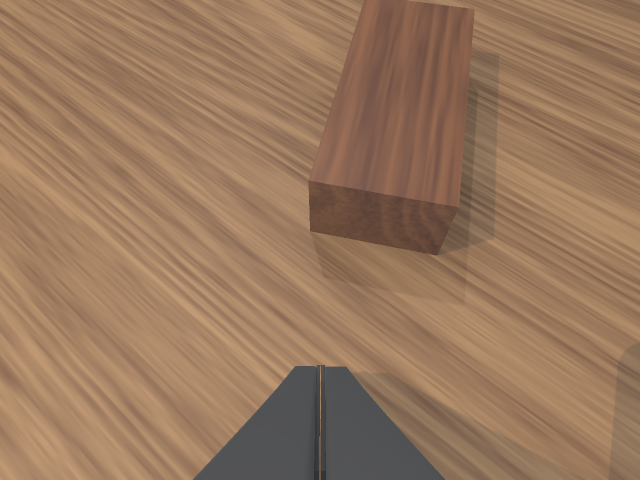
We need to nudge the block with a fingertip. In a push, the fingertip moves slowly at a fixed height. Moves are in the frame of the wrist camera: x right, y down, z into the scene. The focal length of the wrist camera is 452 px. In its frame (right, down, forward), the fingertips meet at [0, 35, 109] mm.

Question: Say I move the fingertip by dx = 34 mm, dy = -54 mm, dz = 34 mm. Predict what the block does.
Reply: It slides, and turns counterclockwise by about 10° (seen from above).
